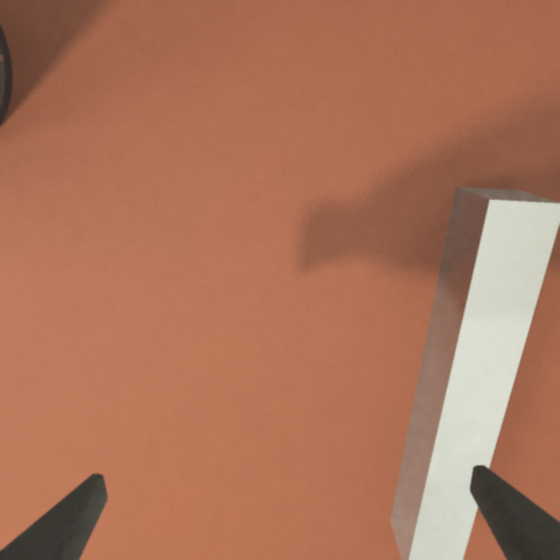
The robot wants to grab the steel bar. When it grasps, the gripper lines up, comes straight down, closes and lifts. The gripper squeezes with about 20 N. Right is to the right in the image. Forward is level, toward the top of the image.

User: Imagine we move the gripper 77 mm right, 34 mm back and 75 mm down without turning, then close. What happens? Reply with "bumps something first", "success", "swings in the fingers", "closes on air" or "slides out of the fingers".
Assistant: success

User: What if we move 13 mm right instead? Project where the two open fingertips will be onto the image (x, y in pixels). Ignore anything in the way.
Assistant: (158, 485) and (524, 477)

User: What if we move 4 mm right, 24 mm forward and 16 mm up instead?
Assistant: (74, 456) and (547, 445)

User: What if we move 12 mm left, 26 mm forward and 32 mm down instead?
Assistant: (94, 328) and (398, 321)

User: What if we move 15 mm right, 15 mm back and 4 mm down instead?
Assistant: (176, 515) and (512, 508)

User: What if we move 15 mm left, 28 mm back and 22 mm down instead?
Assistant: (98, 496) and (380, 490)
